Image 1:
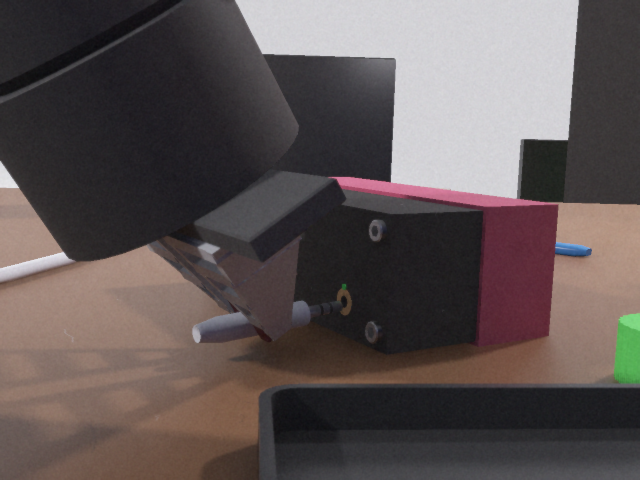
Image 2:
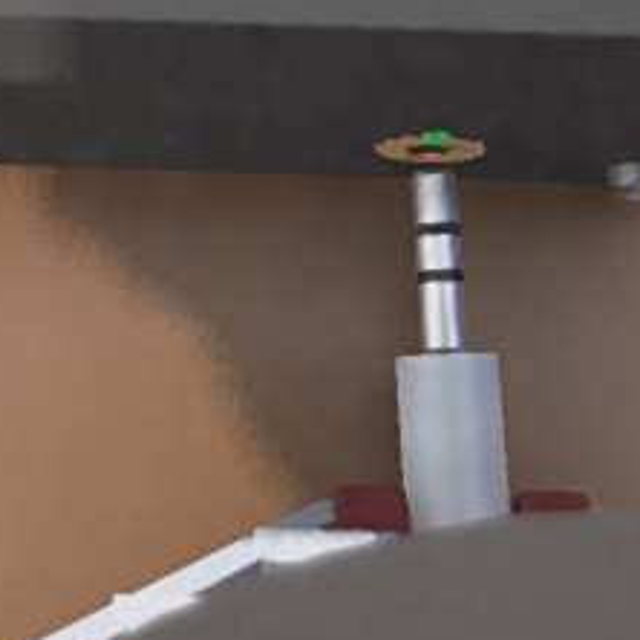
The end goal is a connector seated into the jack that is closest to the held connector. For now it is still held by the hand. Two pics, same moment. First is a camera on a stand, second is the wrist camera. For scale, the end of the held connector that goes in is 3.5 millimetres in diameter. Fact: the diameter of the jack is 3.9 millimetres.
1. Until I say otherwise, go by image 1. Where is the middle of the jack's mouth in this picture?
(344, 301)

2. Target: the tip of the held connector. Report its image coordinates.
(340, 305)

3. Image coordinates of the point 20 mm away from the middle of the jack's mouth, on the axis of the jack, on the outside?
(288, 307)

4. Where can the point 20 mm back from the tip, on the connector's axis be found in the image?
(286, 316)

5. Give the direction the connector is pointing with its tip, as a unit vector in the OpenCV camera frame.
[0.82, -0.11, 0.56]

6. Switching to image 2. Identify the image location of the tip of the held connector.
(432, 170)

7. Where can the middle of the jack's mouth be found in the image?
(430, 149)

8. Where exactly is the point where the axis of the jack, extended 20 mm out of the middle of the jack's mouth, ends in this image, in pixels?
(432, 418)

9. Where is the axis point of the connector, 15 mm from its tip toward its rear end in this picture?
(447, 369)

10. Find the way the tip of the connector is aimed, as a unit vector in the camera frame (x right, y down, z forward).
[-0.04, -0.95, 0.30]

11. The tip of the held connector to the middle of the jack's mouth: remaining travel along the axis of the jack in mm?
1.4 mm

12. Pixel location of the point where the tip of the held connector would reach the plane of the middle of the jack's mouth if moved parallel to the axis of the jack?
(432, 153)

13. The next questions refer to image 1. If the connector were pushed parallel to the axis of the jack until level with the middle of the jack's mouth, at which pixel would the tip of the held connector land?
(344, 305)

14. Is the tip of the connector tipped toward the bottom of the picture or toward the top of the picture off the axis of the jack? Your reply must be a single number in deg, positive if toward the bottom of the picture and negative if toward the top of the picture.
-4.1

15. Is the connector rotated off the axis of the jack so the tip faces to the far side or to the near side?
Far side

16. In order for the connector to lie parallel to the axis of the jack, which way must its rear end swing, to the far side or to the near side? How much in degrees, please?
Far side, 3.1°
